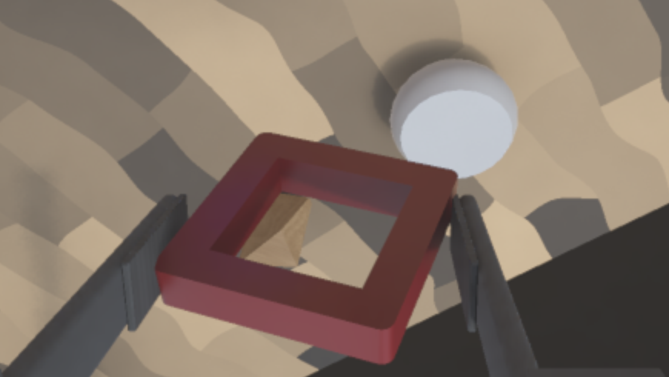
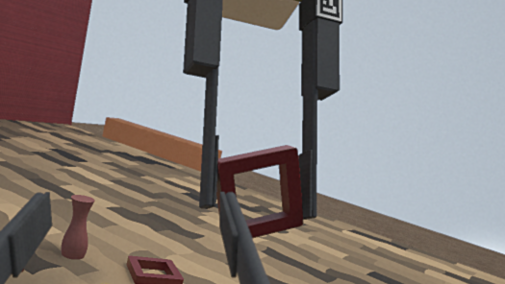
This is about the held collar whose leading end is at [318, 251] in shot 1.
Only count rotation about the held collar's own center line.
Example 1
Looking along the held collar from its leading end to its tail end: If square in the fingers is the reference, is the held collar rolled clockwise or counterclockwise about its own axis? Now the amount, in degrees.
18.9° counterclockwise
